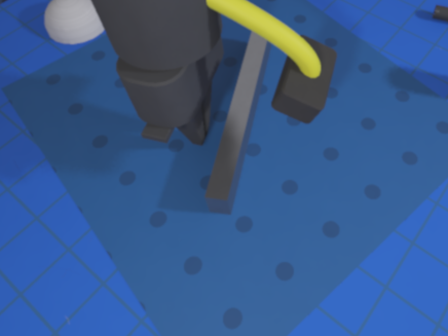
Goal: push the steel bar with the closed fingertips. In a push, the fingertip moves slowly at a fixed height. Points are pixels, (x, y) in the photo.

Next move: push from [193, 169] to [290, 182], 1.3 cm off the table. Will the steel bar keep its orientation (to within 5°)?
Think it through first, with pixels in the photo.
In the photo, it goes mostly right.
The center of mass is at [243, 109].
The push's line passes below the center of mass.
Pushing right, below the center of mass, turns it counterclockwise.
Answer: No.
